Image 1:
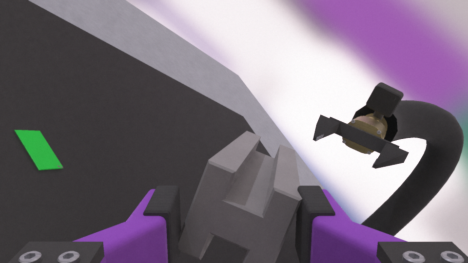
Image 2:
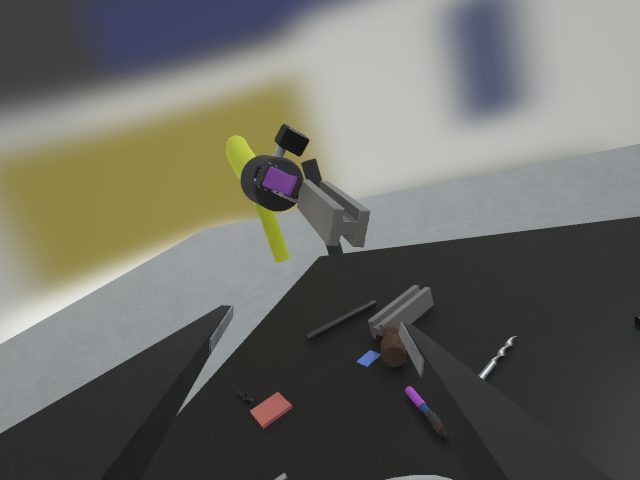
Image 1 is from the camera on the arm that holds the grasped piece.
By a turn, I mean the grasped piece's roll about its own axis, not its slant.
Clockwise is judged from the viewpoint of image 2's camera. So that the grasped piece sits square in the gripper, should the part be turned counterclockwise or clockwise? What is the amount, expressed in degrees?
clockwise, 21°
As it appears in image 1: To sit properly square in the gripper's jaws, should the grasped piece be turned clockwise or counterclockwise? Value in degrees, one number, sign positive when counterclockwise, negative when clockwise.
21
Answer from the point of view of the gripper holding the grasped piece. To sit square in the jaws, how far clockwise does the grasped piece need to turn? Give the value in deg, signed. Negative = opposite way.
-21
